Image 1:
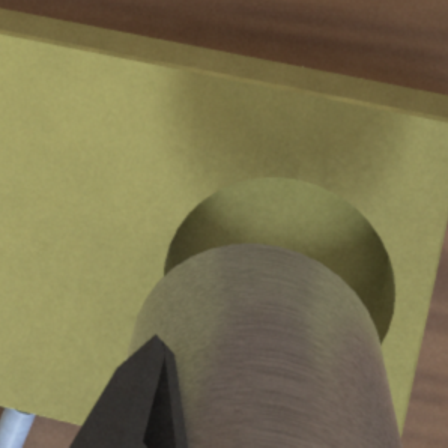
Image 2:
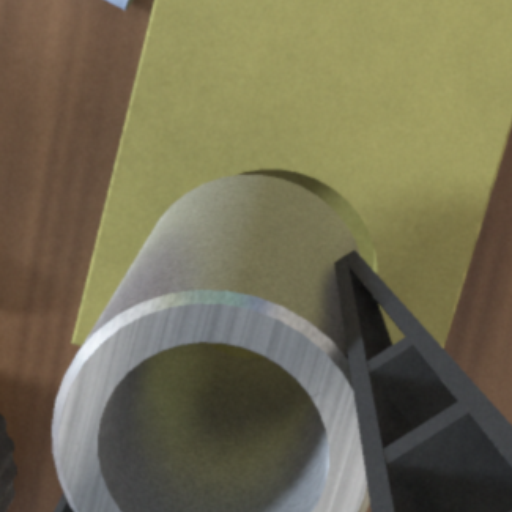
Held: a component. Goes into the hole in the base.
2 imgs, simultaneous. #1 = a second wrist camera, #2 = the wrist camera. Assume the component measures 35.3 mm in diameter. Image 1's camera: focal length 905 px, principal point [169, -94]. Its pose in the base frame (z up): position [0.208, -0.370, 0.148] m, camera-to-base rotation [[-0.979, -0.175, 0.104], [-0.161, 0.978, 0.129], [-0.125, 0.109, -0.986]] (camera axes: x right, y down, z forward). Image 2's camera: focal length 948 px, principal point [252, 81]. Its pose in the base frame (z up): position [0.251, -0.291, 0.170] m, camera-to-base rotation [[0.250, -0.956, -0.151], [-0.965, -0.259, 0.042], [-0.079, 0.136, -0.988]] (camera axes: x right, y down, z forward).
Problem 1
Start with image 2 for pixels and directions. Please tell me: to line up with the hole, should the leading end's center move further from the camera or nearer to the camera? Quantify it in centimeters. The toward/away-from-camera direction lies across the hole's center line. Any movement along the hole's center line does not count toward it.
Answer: 0.3 cm further
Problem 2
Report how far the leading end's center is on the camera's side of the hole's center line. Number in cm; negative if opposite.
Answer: +0.3
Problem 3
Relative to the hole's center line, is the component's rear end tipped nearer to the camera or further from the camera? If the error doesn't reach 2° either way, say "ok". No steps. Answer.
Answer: ok
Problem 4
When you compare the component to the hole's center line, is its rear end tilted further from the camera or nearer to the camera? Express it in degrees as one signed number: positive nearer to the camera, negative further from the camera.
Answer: -1.2
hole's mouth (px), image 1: [277, 288]
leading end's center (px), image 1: [254, 363]
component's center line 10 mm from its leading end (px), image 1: [253, 411]
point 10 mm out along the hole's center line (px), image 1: [277, 324]
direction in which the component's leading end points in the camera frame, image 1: [0.10, -0.11, 0.99]
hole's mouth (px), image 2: [272, 271]
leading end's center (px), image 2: [252, 284]
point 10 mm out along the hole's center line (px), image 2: [268, 291]
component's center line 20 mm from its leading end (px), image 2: [239, 338]
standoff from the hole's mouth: 1.6 cm
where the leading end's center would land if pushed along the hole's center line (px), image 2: [259, 252]
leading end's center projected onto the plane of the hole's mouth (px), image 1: [257, 302]
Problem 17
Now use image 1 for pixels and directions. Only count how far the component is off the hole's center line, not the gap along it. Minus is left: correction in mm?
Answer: 3 mm
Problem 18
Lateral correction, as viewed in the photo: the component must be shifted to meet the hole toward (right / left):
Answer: Right
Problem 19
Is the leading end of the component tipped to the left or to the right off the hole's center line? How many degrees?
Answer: 1.2° left
